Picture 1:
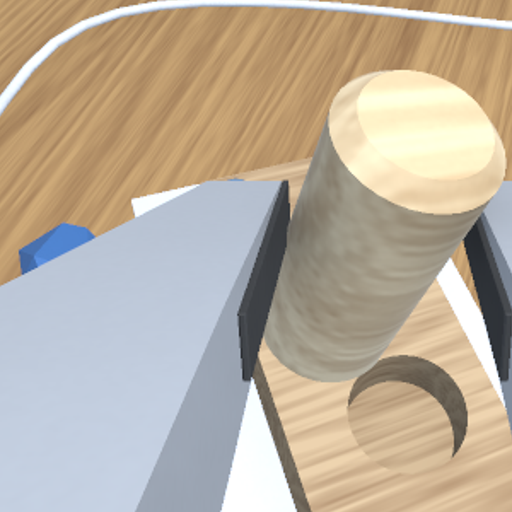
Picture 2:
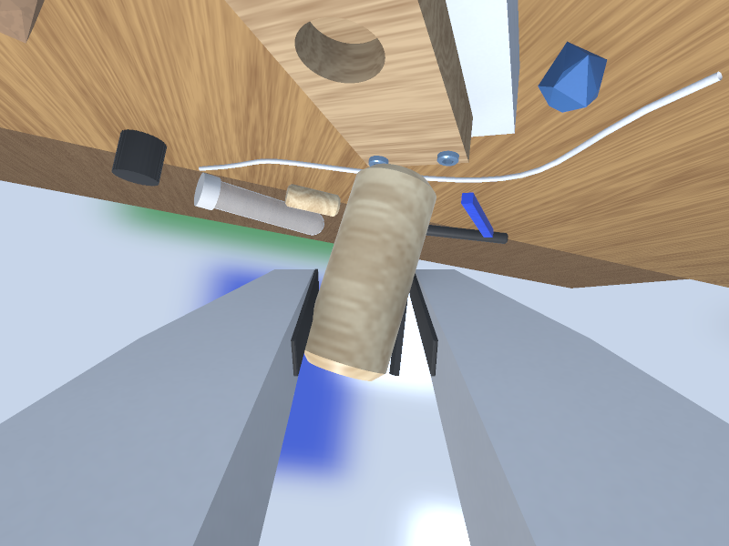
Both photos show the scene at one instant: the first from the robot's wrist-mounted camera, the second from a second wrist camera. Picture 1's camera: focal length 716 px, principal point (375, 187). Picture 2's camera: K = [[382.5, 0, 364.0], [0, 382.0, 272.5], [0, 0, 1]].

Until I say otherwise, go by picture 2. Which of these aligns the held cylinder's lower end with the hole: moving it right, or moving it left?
left
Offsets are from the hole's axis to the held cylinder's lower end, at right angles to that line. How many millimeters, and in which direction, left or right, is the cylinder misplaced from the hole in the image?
15.4 mm, right
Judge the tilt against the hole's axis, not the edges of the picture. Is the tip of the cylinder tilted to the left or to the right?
The tip is tilted to the right.
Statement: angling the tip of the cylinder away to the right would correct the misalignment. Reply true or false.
false
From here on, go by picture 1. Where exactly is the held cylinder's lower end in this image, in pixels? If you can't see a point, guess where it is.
(321, 326)
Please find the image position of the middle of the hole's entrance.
(408, 411)
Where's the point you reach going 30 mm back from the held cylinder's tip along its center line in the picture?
(394, 185)
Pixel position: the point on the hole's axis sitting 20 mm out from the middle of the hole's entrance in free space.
(431, 355)
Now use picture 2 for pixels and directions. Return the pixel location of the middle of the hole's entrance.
(340, 54)
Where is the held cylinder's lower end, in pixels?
(398, 179)
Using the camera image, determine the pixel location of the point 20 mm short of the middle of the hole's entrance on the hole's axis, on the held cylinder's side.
(326, 141)
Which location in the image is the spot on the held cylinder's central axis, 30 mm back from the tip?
(354, 323)
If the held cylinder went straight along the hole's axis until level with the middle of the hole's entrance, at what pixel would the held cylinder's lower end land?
(412, 62)
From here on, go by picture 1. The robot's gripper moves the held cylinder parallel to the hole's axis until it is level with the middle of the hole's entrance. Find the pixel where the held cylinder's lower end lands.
(309, 405)
